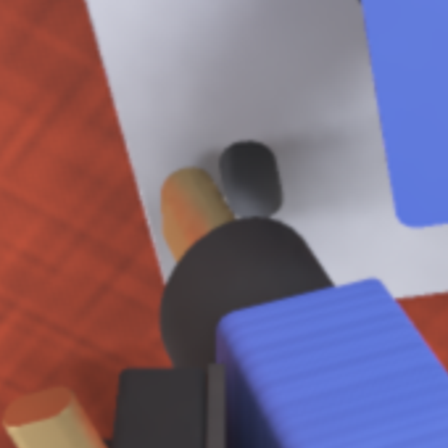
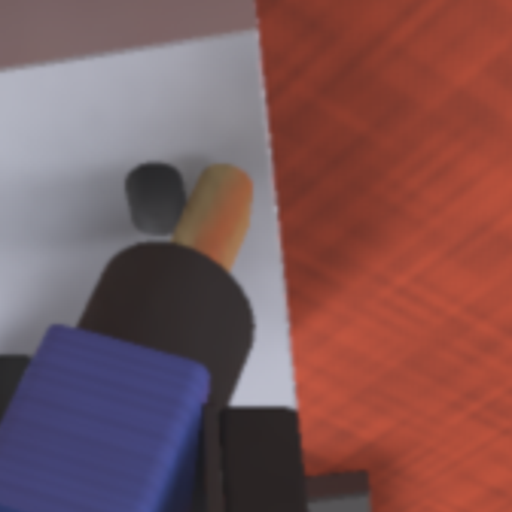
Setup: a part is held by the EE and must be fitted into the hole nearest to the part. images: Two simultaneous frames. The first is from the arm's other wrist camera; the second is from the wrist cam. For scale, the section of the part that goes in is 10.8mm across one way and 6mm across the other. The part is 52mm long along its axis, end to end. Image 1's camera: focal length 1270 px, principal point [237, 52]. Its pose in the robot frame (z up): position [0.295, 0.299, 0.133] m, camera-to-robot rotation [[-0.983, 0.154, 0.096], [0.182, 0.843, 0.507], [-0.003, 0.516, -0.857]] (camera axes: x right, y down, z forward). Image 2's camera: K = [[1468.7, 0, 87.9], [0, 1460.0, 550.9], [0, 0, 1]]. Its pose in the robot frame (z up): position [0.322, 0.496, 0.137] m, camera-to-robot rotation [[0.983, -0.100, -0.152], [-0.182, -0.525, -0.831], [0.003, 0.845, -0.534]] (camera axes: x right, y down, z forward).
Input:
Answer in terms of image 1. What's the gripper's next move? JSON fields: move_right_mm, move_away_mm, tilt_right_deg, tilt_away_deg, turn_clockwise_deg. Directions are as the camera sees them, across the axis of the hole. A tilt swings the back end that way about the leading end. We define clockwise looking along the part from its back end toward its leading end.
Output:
{"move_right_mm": 7.2, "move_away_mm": -2.1, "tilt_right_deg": -20, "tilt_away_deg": 2, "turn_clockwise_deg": -10}

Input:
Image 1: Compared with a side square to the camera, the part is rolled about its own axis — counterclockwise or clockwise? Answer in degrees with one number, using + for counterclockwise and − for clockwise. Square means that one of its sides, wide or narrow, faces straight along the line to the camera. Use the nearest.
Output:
-22

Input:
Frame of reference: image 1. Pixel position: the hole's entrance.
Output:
[251, 181]

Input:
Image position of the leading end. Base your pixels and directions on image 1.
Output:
[186, 205]

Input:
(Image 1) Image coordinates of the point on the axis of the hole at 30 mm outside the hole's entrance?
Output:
[253, 381]

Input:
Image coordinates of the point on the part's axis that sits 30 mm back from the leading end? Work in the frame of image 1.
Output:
[288, 391]

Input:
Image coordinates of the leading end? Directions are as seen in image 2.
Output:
[225, 199]

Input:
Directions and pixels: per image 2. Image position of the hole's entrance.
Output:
[157, 200]

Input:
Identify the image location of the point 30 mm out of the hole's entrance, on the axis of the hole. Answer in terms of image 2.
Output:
[165, 419]

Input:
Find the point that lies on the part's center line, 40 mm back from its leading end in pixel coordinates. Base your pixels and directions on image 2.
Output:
[98, 492]

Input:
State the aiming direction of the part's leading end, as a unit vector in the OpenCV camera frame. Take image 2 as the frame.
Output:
[0.34, -0.81, 0.48]

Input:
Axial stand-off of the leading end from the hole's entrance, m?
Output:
0.0019 m

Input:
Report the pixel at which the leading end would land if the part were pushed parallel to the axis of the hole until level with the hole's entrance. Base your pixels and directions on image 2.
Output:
[224, 186]

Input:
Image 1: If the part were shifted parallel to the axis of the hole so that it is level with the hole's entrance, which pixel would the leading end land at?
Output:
[186, 195]

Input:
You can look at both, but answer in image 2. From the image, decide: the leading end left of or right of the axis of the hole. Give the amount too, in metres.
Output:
right, 0.0074 m

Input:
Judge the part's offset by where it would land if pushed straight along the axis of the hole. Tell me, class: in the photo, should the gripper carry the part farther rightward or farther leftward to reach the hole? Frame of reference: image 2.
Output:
It should carry it farther leftward.
